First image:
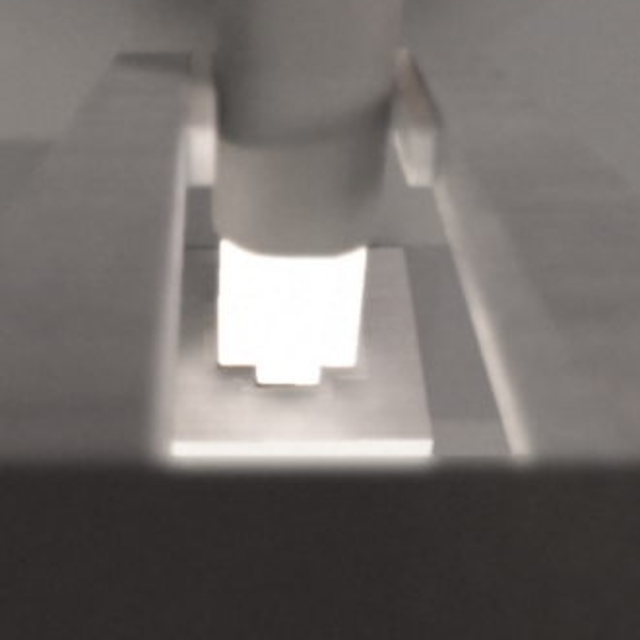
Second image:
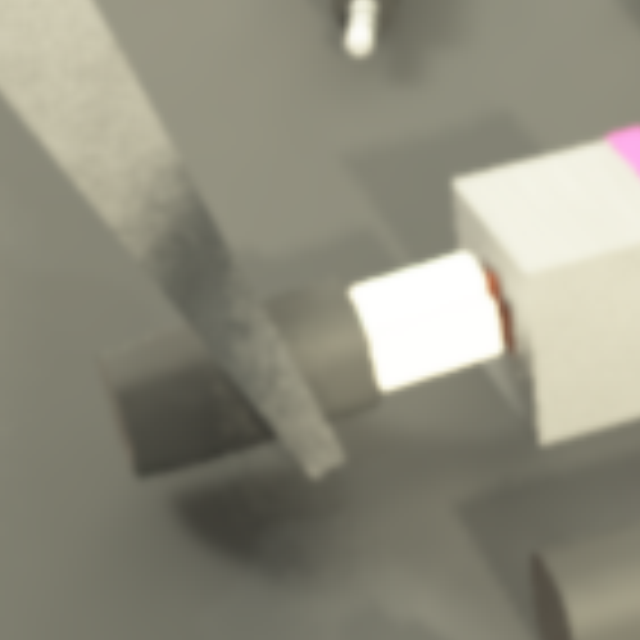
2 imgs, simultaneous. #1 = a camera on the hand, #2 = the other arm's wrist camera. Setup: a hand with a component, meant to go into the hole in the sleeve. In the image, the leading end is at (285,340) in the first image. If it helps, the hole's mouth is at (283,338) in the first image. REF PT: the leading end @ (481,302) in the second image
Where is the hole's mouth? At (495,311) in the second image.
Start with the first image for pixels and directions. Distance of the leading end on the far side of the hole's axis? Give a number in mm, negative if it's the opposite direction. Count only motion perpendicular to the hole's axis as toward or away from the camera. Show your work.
The first image: leading end at (285,340), hole at (283,338)
The second image: leading end at (481,302), hole at (495,311)
Let g be the gap along the axis, d the offset away from the first image's camera, and s the offset to the right in the first image
s ≈ 0.1 mm
In the first image it looks -0.1 mm out along the axis: 0.68 g + 0.73 d = -0.1
In the second image it looks 1.4 mm out along the axis: 0.96 g + 0.16 d + 0.21 s = 1.4
Solving: g = 1.7 mm, d = -1.7 mm
Answer: -1.7
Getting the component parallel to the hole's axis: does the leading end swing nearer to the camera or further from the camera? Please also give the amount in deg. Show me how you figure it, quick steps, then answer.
Leading end at (285,340)
30 mm back along its center line: (304,57)
If it were straight, that would be at (296,72)
The difference has a component of 16.2 px further from the camera
At about 7.8 px/mm, that's 16.2 / 7.8 = 2.1 mm
Its tail end leans asin(2.1 / 30) = 4° that way, so its leading end points nearer to the camera
Answer: further, 4°
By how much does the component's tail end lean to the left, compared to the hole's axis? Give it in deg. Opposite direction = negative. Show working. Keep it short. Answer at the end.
Leading end at (285,340)
30 mm back along its center line: (304,57)
If it were straight, that would be at (296,72)
The difference has a component of 6.7 px to the right
At about 12.9 px/mm, that's 6.7 / 12.9 = 0.5 mm
Its tail end leans asin(0.5 / 30) = 1° that way, so its leading end points to the left
Answer: -1
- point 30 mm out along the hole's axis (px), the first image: (295,75)
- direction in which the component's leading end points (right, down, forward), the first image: [-0.03, 0.82, 0.57]
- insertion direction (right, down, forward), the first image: [0.00, 0.78, 0.63]
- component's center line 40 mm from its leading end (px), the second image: (156,406)
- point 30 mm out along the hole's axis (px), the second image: (253,376)
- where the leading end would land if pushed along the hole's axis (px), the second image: (494,298)
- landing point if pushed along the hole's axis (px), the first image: (284,353)
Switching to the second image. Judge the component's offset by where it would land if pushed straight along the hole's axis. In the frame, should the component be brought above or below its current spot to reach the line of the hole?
Below
